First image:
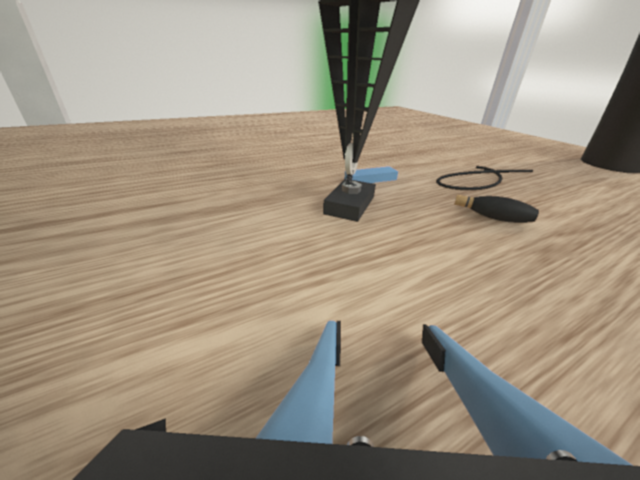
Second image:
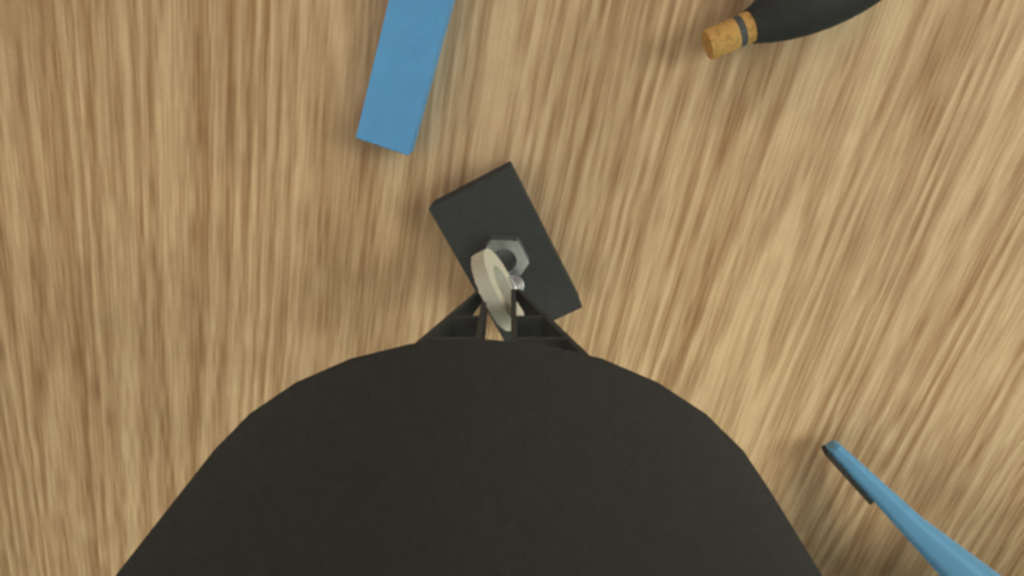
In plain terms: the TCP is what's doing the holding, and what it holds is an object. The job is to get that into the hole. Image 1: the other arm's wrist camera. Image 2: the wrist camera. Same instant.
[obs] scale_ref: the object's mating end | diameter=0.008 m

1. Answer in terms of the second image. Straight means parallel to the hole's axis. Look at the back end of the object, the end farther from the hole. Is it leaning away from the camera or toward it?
Toward it
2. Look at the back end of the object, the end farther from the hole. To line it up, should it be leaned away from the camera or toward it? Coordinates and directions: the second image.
Away
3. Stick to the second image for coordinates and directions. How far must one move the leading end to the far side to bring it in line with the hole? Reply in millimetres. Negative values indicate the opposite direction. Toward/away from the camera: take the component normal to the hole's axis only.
-8.6
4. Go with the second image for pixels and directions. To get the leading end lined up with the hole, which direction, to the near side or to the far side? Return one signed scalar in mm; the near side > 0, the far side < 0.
8.6
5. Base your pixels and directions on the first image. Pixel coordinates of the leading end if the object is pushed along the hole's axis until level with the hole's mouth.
(348, 187)
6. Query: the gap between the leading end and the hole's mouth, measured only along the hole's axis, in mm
1.8
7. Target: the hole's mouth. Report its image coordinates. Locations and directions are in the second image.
(503, 261)
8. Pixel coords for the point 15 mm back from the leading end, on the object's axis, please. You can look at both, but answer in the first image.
(350, 169)
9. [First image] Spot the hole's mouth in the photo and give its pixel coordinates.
(351, 184)
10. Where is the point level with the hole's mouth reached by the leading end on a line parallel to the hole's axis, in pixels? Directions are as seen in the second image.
(513, 284)
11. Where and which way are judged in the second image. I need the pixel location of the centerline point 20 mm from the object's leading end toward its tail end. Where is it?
(500, 289)
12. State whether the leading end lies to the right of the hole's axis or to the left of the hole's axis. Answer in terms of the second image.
Right
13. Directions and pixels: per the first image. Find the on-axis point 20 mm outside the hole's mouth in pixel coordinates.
(354, 163)
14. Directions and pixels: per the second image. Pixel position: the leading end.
(513, 285)
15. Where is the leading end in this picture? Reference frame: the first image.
(348, 185)
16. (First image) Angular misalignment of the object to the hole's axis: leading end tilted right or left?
Left
